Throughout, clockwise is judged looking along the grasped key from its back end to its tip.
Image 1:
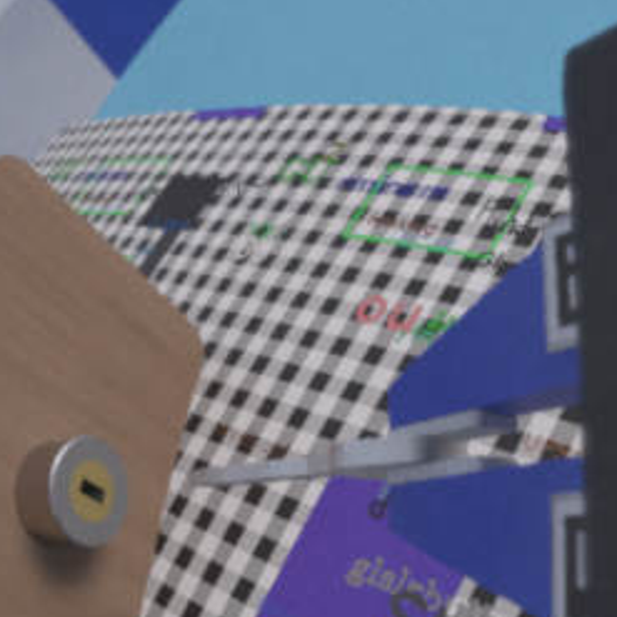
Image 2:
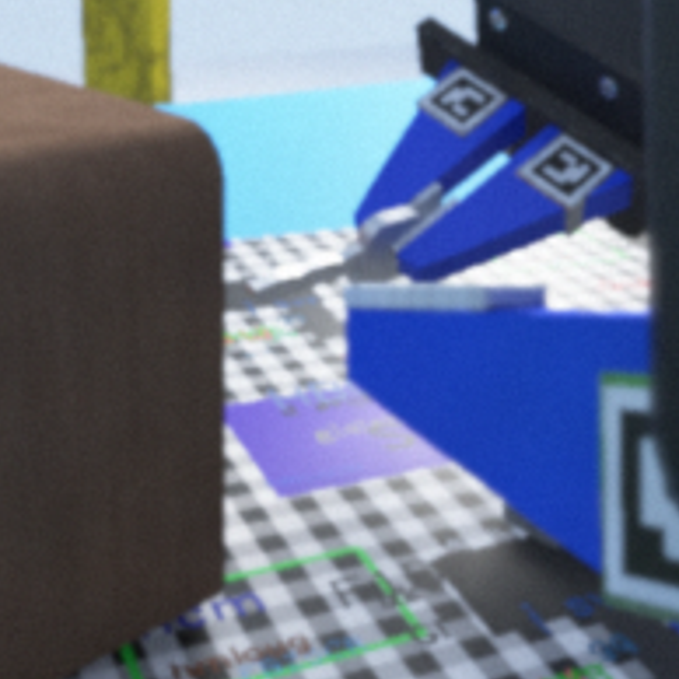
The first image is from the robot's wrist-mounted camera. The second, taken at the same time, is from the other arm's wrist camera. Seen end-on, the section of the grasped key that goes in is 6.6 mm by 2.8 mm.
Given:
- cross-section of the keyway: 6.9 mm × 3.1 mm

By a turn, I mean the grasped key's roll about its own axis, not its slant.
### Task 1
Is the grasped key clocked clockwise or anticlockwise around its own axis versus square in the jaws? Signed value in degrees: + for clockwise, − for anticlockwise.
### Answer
0

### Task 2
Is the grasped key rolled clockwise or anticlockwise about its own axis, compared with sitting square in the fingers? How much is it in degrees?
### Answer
0 deg
